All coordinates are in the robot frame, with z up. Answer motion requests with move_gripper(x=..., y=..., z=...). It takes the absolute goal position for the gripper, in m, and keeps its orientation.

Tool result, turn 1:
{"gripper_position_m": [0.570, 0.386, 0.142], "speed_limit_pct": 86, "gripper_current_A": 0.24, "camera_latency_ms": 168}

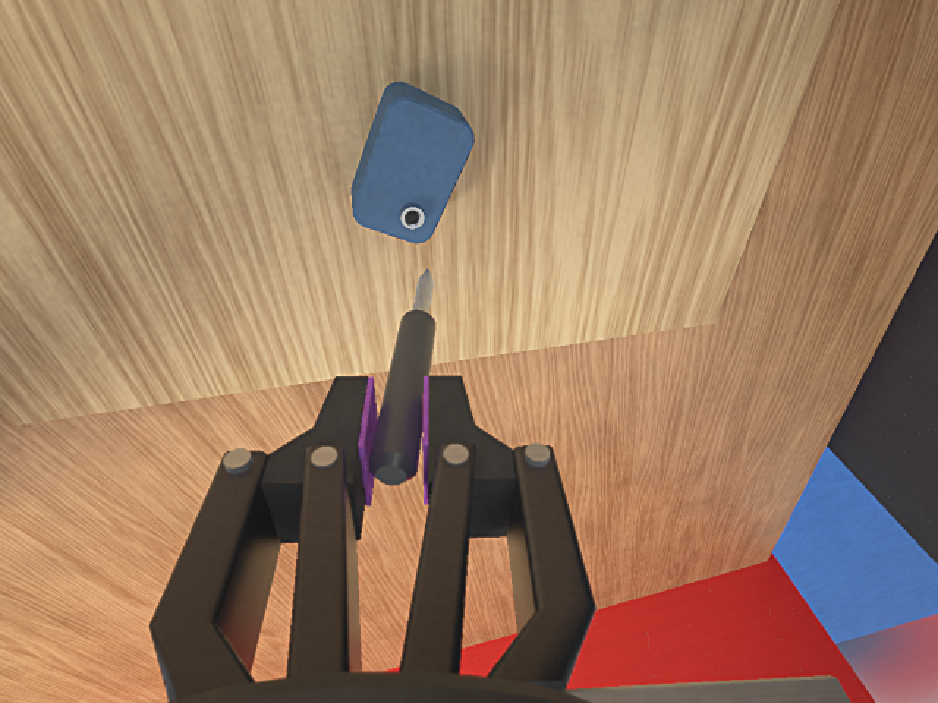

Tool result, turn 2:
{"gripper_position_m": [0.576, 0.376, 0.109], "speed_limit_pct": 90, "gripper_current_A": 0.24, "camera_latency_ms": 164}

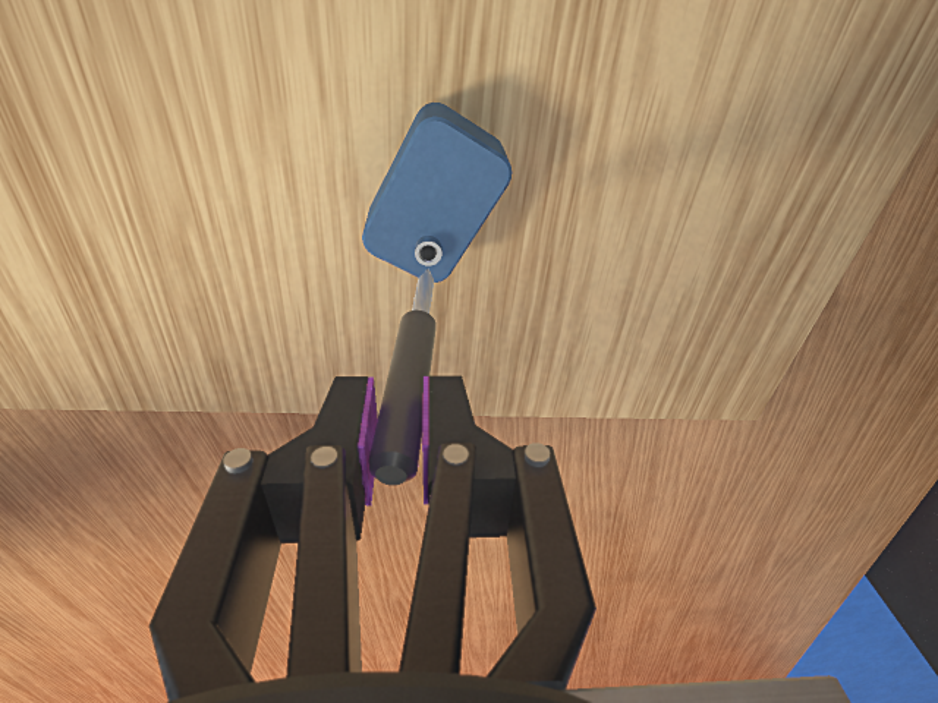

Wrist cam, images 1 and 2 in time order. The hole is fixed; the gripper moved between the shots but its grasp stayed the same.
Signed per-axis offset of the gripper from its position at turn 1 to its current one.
[0.006, -0.010, -0.033]

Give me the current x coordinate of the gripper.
0.576

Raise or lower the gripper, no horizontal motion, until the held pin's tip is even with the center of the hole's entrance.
move_gripper(x=0.576, y=0.376, z=0.093)

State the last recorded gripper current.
0.24 A
